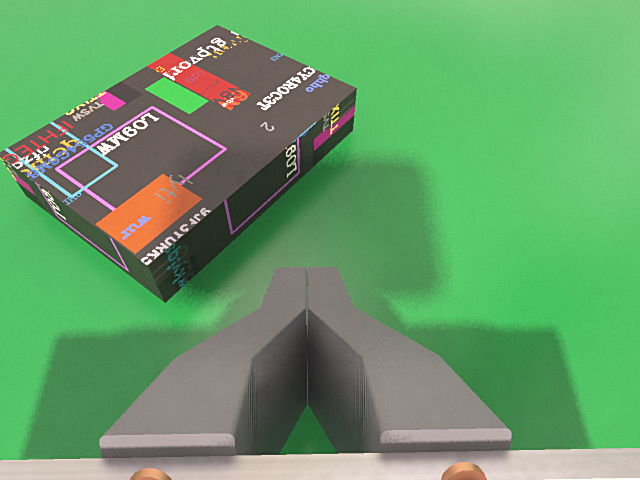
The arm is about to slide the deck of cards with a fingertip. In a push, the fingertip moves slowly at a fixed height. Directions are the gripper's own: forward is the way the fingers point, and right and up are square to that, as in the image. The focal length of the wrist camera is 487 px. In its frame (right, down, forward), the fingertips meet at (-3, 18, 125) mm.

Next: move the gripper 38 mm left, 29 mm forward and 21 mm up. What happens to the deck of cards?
It slides, and turns clockwise by about 15° (seen from above).

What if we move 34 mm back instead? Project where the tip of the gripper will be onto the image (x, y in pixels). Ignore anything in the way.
(307, 382)

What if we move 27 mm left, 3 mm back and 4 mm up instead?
(197, 302)

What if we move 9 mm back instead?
(307, 325)

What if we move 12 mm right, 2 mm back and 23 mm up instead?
(354, 223)
